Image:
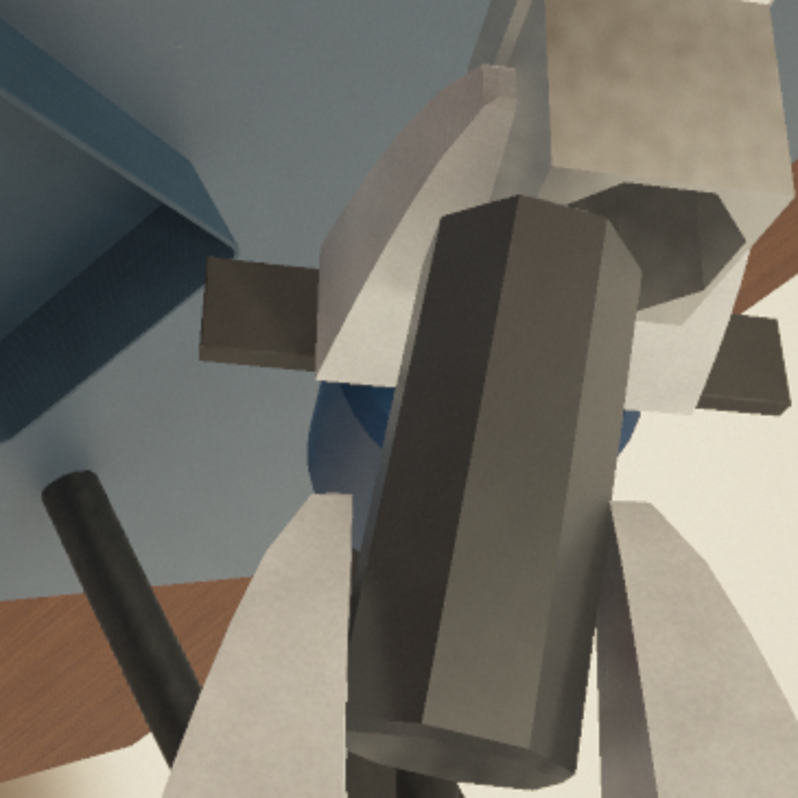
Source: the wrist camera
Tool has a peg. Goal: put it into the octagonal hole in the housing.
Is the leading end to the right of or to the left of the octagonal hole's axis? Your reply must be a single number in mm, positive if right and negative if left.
-13
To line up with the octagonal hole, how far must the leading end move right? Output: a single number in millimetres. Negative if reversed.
13
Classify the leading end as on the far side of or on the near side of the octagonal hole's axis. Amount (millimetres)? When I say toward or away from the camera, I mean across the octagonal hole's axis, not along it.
near side, 15 mm
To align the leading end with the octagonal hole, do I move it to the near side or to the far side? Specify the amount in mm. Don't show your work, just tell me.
far side, 15 mm
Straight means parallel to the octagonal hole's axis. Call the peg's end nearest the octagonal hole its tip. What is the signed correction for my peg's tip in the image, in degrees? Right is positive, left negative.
-10°
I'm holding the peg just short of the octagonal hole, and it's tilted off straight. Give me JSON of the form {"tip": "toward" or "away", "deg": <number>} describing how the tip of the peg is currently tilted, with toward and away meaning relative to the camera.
{"tip": "away", "deg": 3}
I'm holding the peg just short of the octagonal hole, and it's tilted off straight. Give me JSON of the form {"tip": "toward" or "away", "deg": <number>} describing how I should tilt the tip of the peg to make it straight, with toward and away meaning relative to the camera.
{"tip": "toward", "deg": 3}
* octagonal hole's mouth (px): (624, 255)
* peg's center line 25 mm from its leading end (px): (501, 420)
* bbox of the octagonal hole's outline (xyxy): [512, 183, 742, 314]
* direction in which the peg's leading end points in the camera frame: [0.21, -0.92, 0.33]
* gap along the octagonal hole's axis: 9 mm
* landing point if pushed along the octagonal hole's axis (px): (528, 205)
